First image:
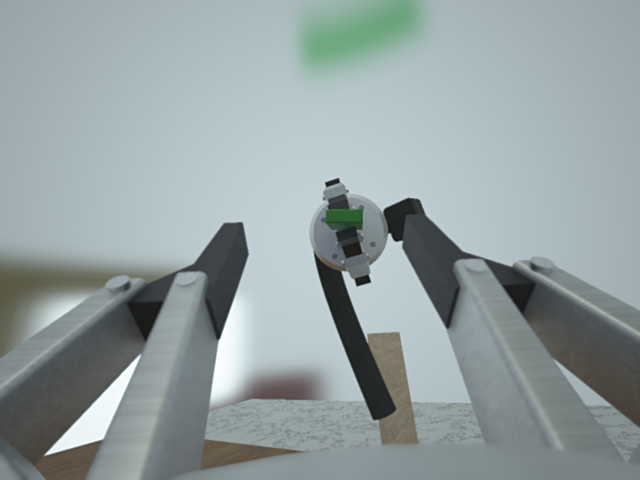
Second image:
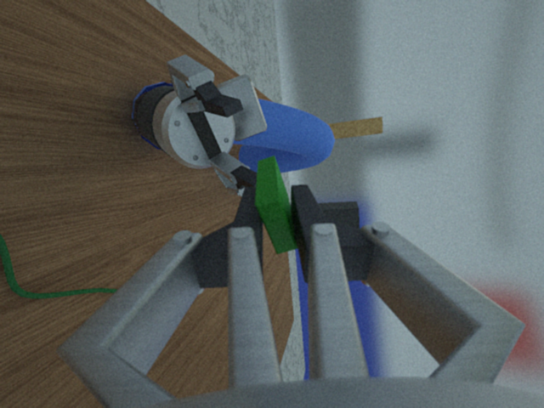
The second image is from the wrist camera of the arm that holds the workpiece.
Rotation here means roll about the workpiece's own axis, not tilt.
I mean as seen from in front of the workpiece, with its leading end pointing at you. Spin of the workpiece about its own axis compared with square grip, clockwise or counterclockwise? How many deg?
clockwise, 17 degrees
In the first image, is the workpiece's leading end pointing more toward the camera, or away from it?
toward
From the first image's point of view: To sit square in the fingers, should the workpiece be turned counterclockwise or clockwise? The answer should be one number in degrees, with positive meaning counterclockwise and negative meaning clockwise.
17
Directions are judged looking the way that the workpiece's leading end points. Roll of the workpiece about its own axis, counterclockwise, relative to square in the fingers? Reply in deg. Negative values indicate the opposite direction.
17
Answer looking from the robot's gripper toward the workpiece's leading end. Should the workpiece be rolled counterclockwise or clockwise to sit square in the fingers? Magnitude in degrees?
clockwise, 17 degrees
